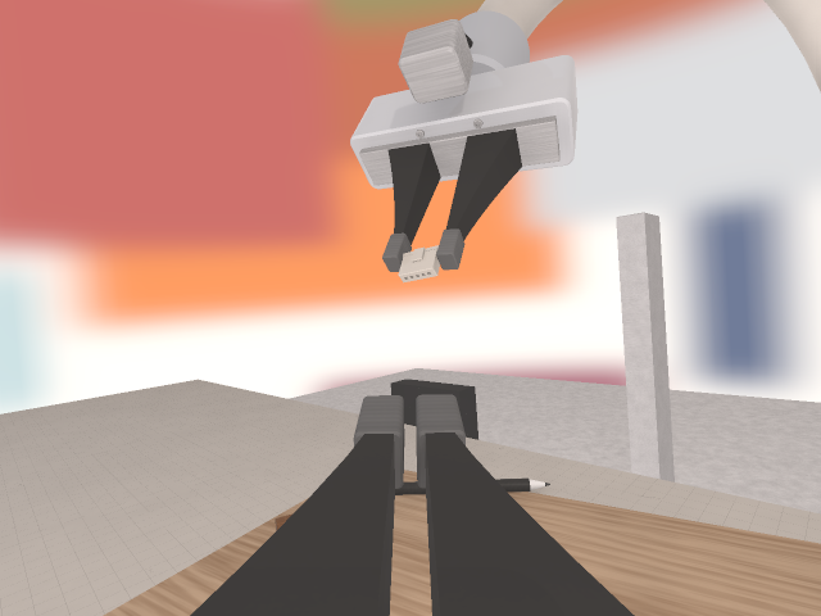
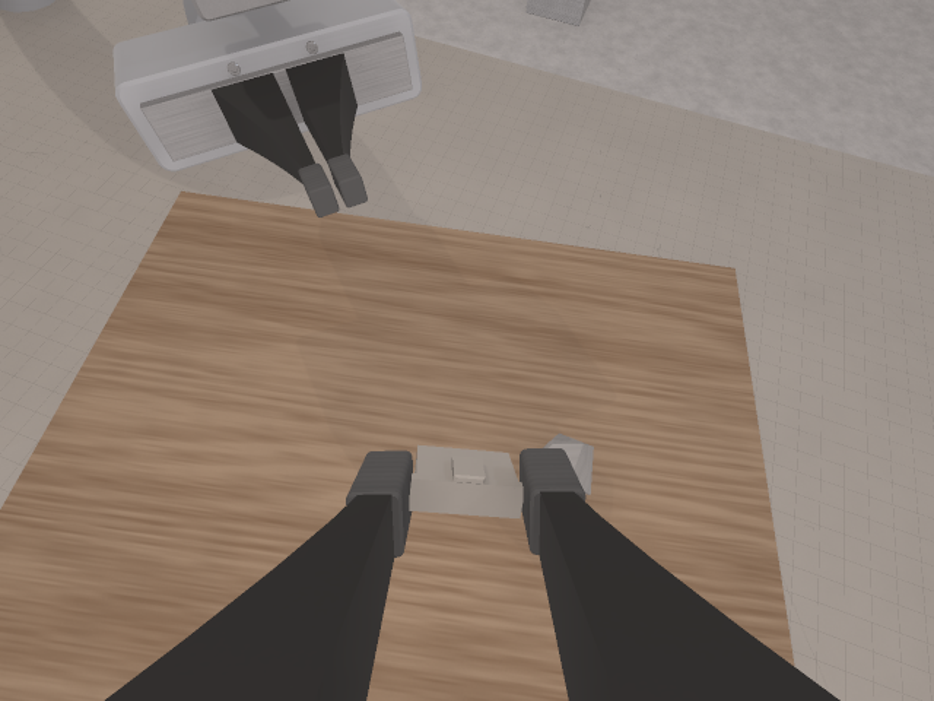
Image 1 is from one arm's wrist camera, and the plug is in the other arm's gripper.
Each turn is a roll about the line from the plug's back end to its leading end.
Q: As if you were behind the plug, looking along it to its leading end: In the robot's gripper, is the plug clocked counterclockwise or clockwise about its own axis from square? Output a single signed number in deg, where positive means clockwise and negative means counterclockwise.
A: 8
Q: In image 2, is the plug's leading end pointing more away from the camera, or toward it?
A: away
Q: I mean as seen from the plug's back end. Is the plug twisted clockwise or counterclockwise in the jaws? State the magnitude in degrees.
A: clockwise, 8°
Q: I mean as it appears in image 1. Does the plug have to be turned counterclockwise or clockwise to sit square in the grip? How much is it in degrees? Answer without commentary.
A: clockwise, 8°
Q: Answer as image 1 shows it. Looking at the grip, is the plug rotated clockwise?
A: no
